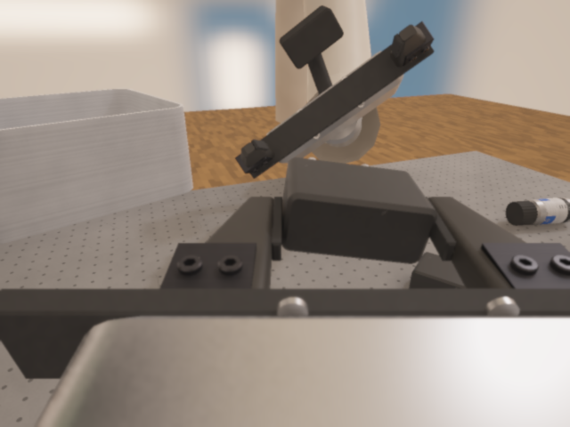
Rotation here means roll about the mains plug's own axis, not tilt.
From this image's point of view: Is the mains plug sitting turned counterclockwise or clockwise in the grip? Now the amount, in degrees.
Clockwise, 8 deg
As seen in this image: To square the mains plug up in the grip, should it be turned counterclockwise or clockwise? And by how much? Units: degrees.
Counterclockwise, 8 deg
